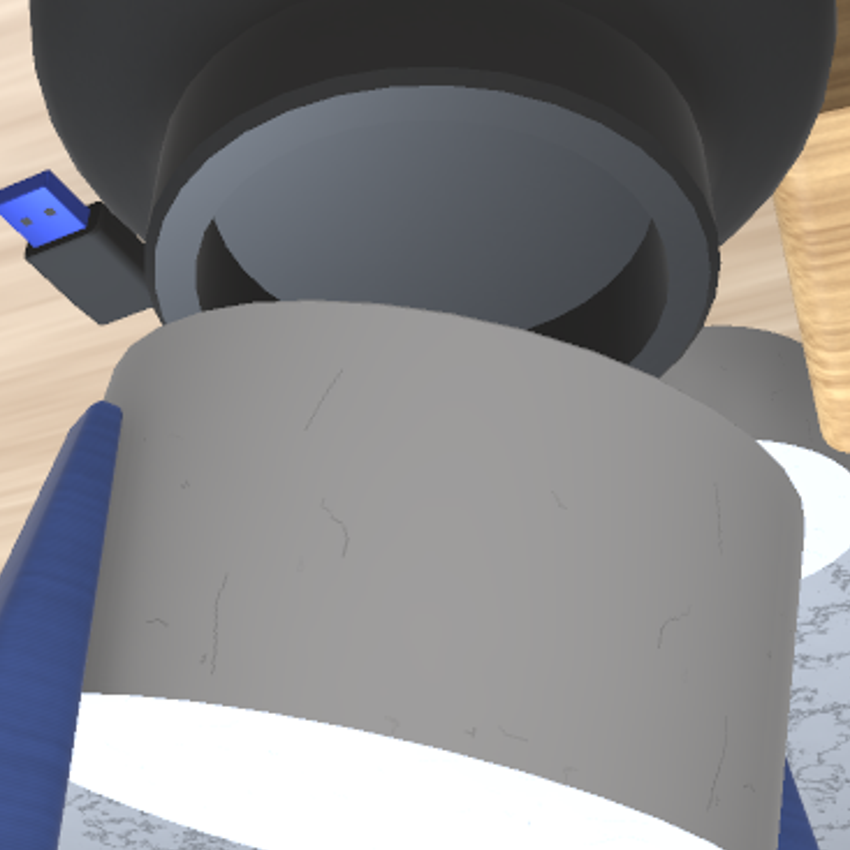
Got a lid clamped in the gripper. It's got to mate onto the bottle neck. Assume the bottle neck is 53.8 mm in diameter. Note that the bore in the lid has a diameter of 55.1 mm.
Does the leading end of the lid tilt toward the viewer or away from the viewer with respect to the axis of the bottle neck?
Toward
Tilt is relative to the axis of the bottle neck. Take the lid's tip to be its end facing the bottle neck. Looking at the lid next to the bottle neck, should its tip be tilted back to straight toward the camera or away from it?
Its tip should be tilted back away from the camera.
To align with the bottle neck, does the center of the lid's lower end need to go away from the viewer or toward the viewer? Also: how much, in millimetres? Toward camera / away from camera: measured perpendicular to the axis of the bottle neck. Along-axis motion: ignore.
Away, 0.3 mm
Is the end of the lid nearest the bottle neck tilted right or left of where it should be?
right
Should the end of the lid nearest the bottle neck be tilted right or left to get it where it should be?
left
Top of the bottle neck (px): (432, 294)
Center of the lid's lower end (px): (449, 476)
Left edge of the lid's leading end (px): (118, 412)
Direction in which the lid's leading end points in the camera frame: [0.20, -0.84, 0.51]
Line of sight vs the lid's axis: 68.2°
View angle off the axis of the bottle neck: 48.9°
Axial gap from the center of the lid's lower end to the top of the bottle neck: 20.5 mm
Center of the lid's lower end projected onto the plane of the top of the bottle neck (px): (449, 292)
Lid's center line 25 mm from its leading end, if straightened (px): (451, 764)
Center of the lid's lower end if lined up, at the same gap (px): (431, 478)
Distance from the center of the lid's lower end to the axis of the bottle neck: 1.6 mm
